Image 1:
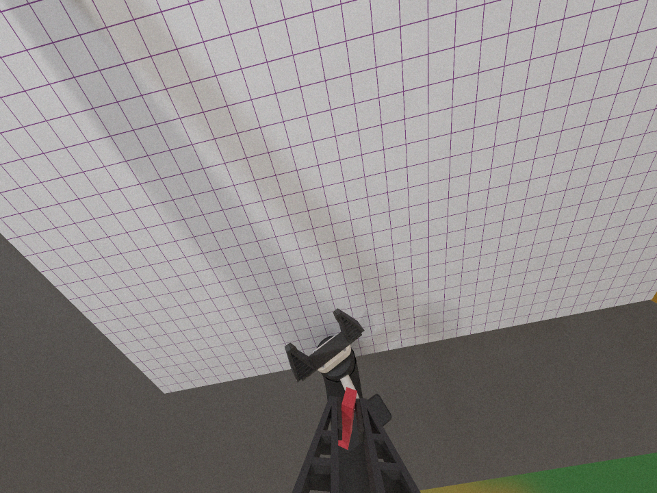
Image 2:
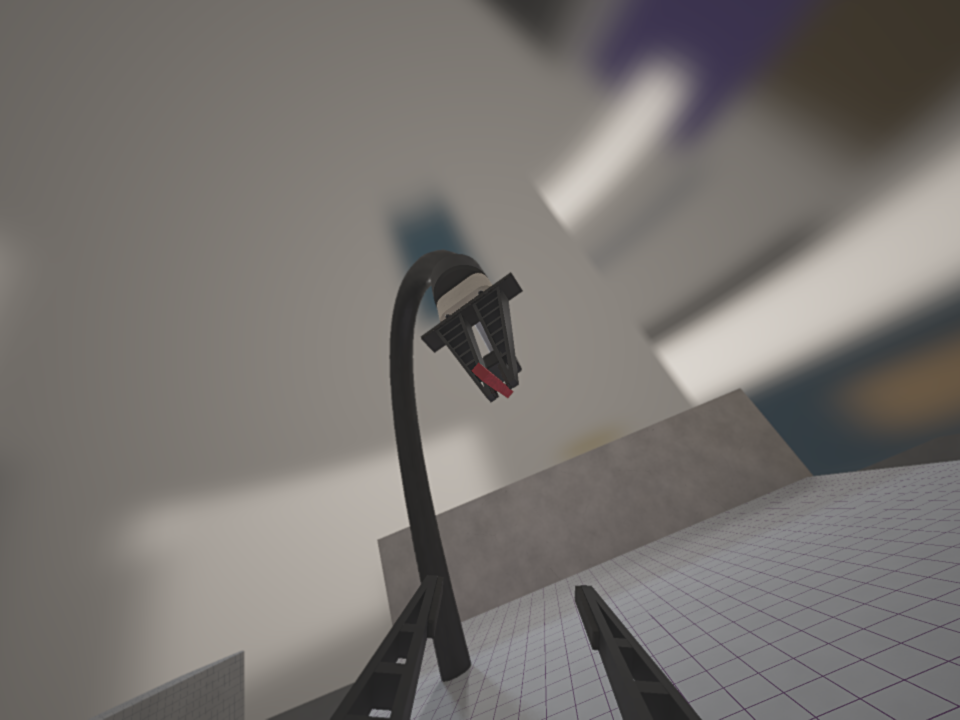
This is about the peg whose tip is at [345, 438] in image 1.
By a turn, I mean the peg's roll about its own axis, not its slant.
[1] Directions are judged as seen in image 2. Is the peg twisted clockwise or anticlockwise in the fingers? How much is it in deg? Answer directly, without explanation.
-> Anticlockwise, 17 degrees

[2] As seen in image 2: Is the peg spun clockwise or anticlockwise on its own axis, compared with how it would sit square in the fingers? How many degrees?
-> Anticlockwise, 17 degrees

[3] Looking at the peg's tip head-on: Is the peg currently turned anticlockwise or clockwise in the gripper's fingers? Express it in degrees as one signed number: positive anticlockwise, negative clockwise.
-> +17
